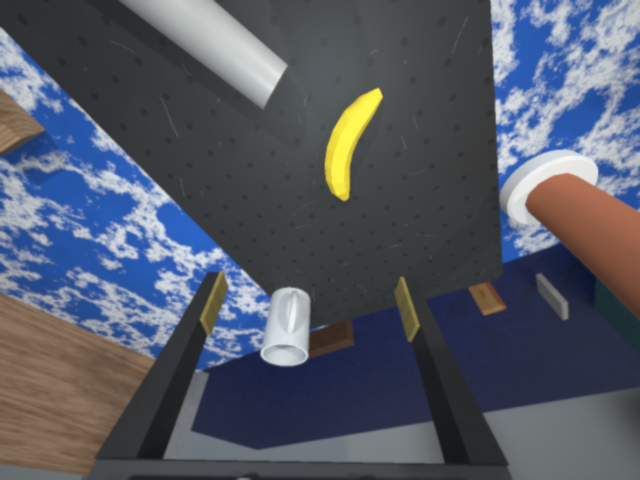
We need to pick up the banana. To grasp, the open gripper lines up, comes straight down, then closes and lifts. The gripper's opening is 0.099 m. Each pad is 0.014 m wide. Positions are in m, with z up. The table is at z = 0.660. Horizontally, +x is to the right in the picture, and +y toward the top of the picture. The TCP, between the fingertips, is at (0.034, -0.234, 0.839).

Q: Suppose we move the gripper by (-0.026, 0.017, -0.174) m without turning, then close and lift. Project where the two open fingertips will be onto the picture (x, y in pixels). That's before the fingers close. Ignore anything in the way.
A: (246, 145) and (338, 149)

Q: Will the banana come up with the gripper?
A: No
